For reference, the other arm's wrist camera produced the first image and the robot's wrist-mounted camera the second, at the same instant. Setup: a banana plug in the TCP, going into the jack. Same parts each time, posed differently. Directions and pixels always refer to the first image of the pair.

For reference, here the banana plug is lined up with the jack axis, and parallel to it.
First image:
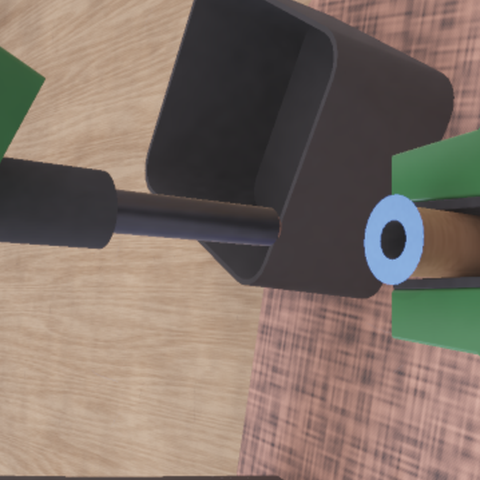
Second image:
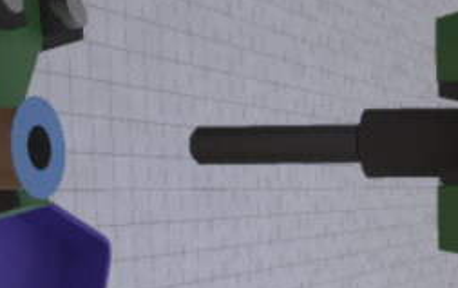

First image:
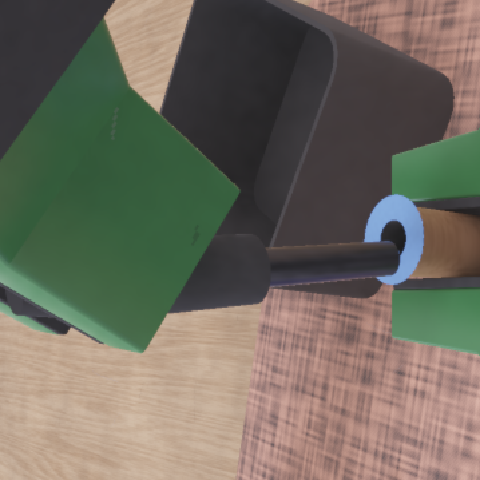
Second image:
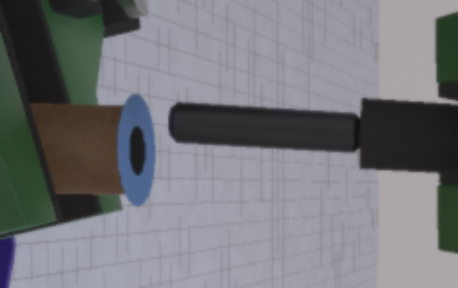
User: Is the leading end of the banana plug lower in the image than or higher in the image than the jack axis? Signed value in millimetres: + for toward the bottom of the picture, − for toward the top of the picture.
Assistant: +2.1

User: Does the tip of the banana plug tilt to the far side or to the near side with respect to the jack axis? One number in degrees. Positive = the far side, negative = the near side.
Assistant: -1.3

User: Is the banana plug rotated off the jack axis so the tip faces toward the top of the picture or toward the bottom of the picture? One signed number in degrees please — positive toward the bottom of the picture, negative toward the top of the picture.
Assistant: -7.1

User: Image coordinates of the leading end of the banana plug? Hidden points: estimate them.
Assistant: (392, 258)

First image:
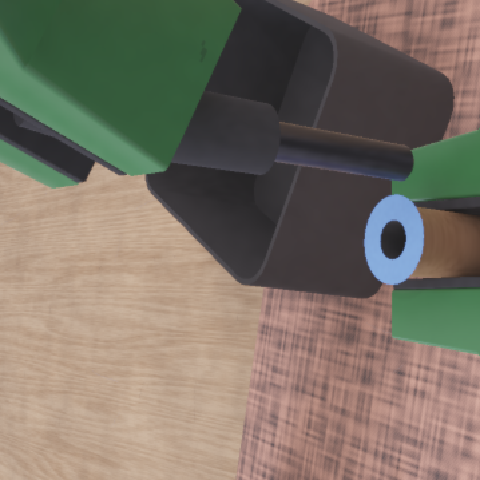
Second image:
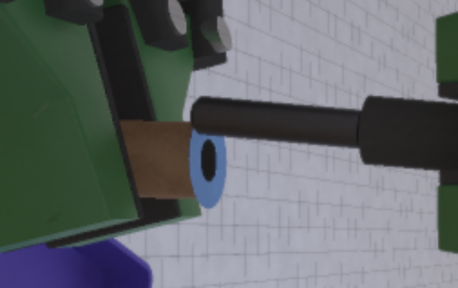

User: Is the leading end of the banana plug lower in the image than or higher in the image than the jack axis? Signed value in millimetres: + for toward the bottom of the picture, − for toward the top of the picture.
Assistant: -8.8

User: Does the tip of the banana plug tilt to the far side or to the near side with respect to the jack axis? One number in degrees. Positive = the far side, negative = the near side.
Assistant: -4.1

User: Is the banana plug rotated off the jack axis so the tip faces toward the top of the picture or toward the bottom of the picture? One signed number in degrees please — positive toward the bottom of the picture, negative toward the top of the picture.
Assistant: -0.5

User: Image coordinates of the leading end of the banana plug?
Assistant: (406, 164)

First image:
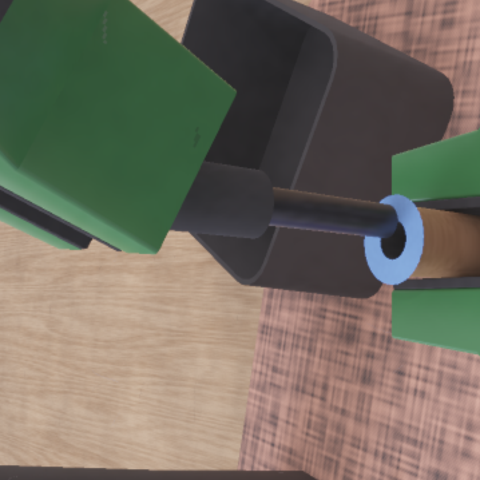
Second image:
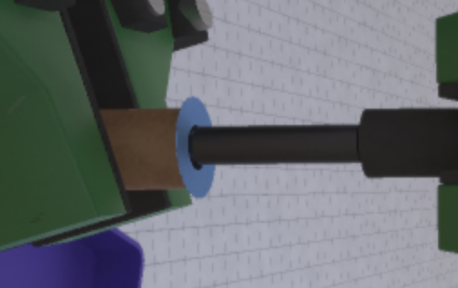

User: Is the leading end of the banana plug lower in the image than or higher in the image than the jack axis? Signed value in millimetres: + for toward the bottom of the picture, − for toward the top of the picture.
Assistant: -2.1

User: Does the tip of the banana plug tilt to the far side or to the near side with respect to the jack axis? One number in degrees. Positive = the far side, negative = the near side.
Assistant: -0.9

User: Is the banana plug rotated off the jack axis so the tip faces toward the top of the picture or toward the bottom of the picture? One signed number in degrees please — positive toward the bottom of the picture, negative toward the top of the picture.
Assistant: +0.3

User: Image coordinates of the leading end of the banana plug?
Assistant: (390, 221)

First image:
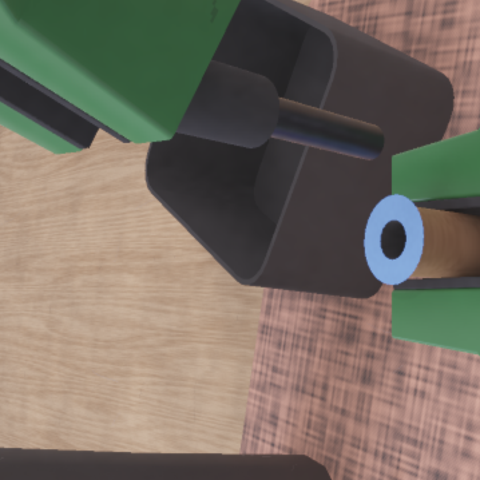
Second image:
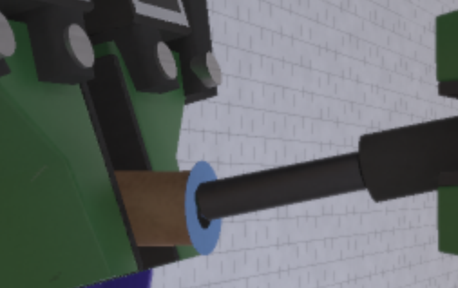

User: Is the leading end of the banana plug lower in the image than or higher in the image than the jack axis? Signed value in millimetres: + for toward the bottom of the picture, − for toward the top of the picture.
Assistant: -10.6

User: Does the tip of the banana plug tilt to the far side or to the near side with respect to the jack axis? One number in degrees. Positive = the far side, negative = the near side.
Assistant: +10.4

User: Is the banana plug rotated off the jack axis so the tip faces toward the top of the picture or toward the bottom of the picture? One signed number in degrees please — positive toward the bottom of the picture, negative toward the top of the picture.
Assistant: +1.4

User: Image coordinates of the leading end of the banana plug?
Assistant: (374, 143)

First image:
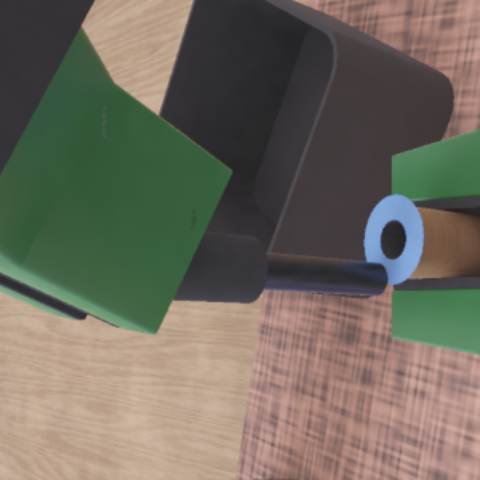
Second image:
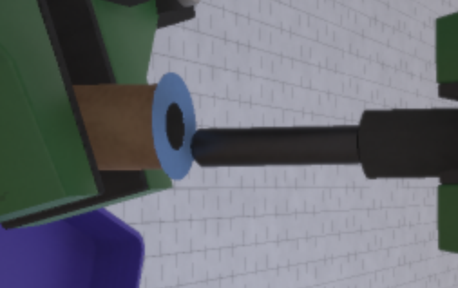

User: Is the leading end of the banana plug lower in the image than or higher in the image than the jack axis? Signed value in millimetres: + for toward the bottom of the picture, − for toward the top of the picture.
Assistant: +4.8

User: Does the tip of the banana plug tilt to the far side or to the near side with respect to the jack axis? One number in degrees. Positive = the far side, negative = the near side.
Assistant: +0.3

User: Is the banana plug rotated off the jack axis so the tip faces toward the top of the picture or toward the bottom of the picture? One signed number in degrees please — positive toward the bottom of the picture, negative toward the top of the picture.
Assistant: +0.7

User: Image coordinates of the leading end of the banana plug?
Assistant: (380, 279)
